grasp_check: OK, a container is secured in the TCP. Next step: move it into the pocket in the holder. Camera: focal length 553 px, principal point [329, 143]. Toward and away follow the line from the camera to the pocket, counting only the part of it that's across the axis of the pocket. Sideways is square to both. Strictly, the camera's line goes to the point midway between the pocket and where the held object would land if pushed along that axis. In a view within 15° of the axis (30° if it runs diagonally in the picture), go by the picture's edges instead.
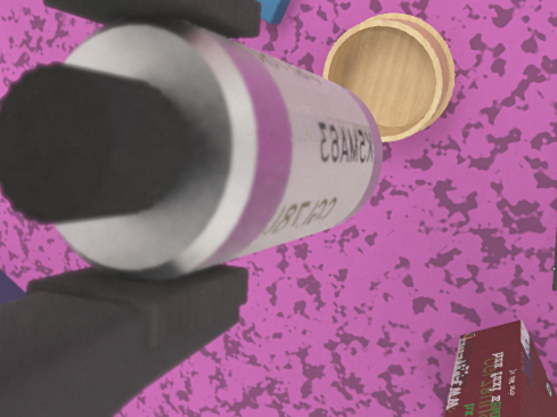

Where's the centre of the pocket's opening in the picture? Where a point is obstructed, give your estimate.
[380, 82]

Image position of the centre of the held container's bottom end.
[312, 154]

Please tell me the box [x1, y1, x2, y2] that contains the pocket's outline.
[328, 26, 436, 136]

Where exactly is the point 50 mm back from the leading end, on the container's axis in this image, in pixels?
[187, 149]

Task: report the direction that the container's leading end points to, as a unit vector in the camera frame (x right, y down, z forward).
[0.35, 0.04, 0.94]

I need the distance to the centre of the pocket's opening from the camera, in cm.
20.5 cm

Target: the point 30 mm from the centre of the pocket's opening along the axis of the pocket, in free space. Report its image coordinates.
[357, 94]

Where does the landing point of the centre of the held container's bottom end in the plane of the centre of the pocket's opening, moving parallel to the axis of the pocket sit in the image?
[389, 100]

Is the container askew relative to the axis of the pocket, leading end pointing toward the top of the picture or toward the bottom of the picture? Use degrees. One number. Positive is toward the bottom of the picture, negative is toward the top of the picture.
14

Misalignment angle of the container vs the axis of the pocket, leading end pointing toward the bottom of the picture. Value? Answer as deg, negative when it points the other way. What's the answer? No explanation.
14

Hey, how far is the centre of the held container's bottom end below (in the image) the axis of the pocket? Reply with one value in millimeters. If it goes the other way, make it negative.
8

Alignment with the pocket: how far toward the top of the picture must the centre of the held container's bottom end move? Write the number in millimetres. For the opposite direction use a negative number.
8
